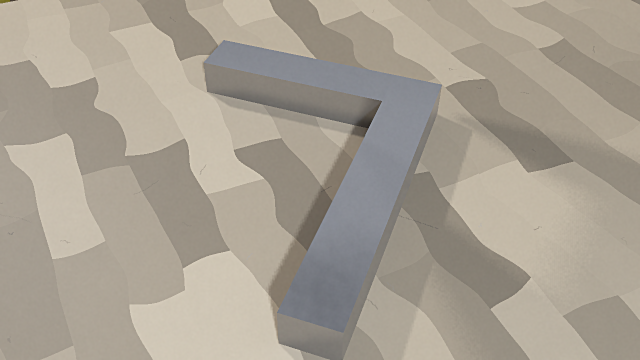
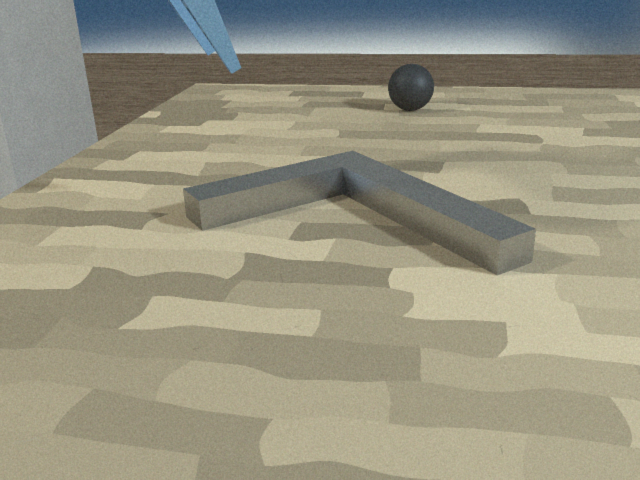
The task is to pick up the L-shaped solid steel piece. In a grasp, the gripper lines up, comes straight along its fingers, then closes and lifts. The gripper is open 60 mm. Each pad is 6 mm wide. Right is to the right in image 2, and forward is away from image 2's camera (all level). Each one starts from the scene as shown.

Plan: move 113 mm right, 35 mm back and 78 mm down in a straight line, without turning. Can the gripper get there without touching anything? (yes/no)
no

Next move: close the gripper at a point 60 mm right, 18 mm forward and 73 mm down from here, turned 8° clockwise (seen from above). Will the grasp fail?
Yes

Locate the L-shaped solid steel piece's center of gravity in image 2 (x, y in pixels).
(355, 198)
